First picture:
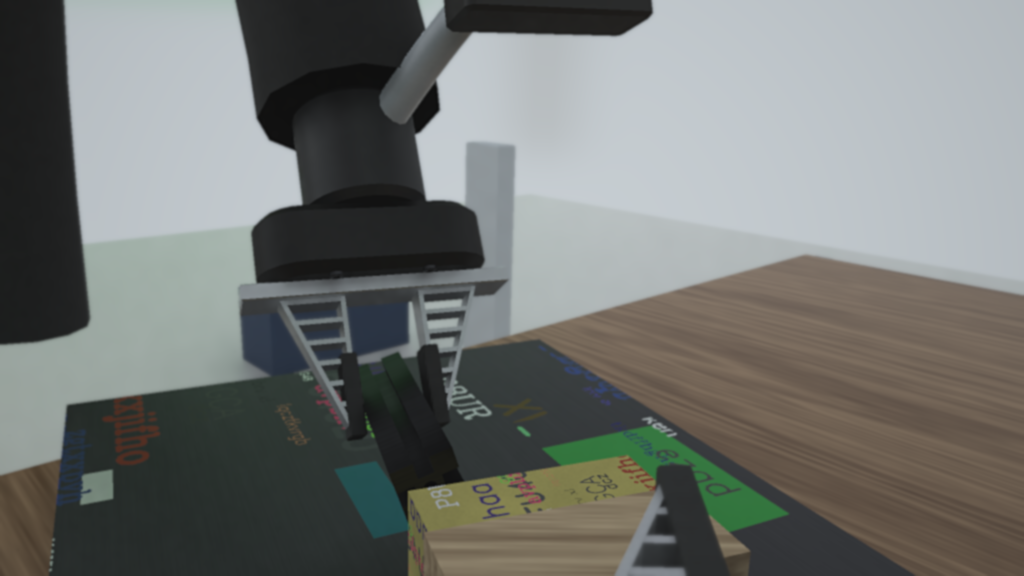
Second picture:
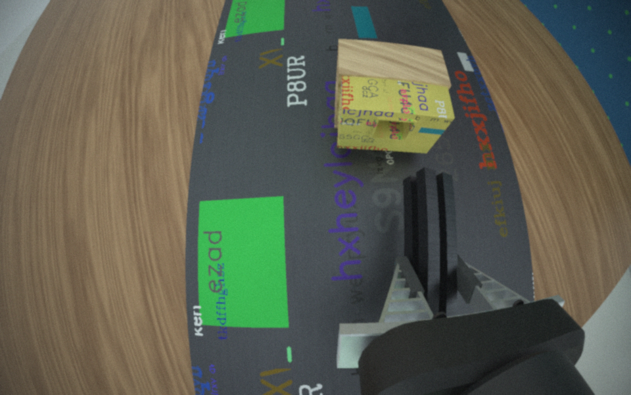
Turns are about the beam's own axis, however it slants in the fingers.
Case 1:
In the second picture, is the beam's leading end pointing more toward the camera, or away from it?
Away
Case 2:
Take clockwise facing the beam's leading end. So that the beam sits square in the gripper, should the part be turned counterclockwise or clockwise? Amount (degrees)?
18° clockwise
